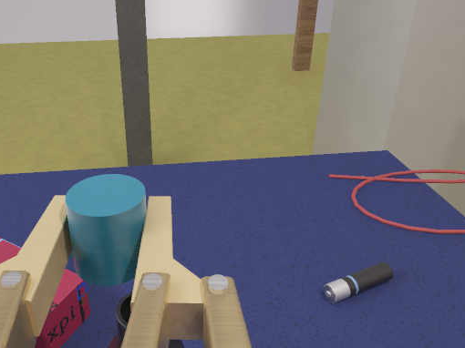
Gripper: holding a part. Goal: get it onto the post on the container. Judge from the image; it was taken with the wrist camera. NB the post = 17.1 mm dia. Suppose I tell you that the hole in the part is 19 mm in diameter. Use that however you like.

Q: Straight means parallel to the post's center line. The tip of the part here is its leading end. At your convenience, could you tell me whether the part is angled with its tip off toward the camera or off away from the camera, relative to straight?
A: Toward
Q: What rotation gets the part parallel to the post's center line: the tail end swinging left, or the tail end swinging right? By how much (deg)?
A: 0°
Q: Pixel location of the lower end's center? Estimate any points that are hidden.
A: (112, 259)
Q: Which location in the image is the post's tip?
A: (141, 308)
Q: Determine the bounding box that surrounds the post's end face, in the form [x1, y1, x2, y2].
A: [115, 288, 166, 330]
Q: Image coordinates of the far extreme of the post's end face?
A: (138, 289)
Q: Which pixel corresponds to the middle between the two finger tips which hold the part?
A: (114, 212)
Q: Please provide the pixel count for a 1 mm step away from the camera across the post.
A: 2.4
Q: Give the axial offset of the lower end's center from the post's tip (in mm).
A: 22.3 mm
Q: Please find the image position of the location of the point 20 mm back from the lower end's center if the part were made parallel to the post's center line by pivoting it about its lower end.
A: (106, 207)
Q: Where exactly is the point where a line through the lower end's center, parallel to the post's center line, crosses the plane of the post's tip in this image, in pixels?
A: (117, 310)
